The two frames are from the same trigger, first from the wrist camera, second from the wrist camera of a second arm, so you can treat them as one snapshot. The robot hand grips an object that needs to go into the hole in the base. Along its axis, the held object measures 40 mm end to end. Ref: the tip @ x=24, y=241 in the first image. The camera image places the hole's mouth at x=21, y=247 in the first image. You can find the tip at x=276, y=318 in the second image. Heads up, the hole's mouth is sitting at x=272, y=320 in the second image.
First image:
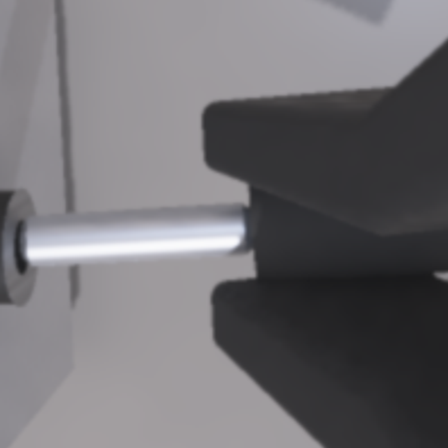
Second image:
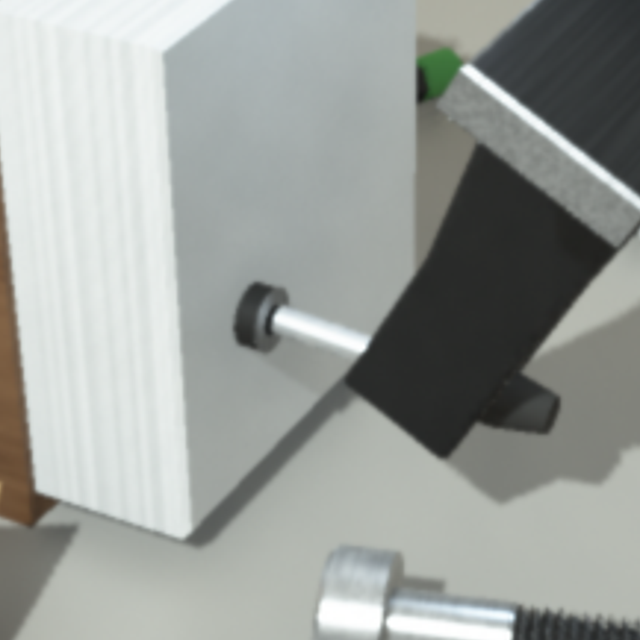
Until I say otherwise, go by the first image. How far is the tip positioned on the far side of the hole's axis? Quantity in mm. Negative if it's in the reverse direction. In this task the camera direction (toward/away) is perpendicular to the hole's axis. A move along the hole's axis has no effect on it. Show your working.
The first image: tip at x=24, y=241, hole at x=21, y=247
The second image: tip at x=276, y=318, hole at x=272, y=320
Let g be the gap along the axis, d the offset away from the first image's camera, and s the offset downward in the first image
s ≈ -0.5 mm
In the first image it looks 0.2 mm out along the axis: 0.95 g + 0.3 d = 0.2
In the second image it looks -0.4 mm across the axis (down is positive): 0.91 d + 0.41 s = -0.4
Solving: g = 0.3 mm, d = -0.2 mm
Final answer: -0.2
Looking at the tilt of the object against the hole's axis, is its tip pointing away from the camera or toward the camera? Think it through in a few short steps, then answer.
If it were straight, the object would be seen about 73° from end-on
It's seen about 78° from end-on
Its tail end leans 78 - 73 = 5° away from the camera, so its tip points toward the camera
Final answer: toward
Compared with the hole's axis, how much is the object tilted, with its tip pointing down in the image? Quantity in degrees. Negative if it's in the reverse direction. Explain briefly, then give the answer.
Tip at x=24, y=241
20 mm back along its center line: x=278, y=226
If it were straight, that would be at x=278, y=243
The difference has a component of 16.7 px up in the image
At about 13.41 px/mm, that's 16.7 / 13.41 = 1.2 mm
Its tail end leans asin(1.2 / 20) = 3° that way, so its tip points down in the image
Final answer: 3
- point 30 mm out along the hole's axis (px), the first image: x=412, y=250
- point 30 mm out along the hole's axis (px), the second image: x=473, y=376
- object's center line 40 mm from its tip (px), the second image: x=550, y=414
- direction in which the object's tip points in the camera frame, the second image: [-0.87, -0.34, 0.36]
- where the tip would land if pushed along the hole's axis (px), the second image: x=274, y=317
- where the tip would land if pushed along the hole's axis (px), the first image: x=20, y=241
